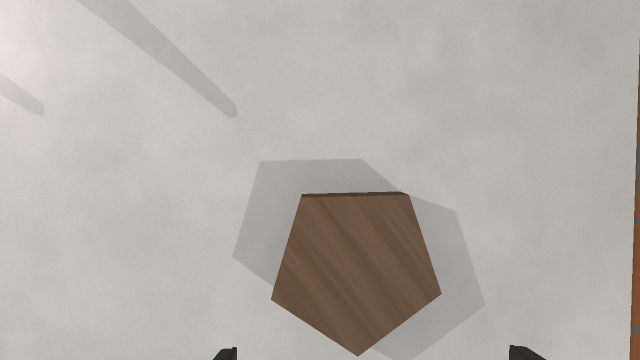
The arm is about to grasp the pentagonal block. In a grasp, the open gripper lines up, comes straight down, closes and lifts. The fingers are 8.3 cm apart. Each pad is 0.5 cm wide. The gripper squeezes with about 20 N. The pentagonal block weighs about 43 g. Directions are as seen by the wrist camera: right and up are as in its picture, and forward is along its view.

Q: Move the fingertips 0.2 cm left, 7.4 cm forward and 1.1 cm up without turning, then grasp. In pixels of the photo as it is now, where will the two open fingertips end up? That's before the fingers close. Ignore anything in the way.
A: (267, 261) and (430, 261)

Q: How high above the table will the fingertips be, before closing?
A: 0.2 cm

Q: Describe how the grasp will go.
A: It's held firmly, and lifts cleanly.

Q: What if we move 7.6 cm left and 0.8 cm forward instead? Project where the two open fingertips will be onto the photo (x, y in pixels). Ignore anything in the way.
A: (6, 342) and (264, 340)

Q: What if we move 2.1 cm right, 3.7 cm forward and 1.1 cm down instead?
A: (310, 337) and (512, 335)

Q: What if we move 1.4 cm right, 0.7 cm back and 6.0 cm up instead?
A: (281, 153) and (569, 155)

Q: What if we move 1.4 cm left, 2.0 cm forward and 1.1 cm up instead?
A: (210, 297) and (441, 296)
